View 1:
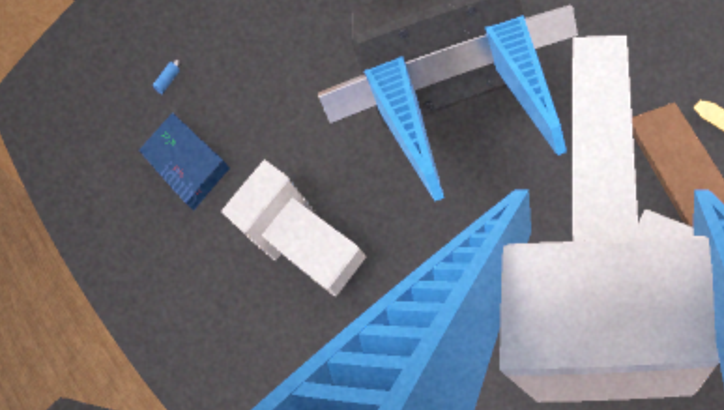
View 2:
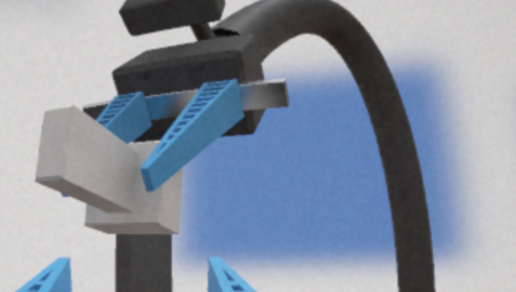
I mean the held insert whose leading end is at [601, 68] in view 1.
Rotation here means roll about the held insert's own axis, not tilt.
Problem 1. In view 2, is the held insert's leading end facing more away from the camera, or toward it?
toward
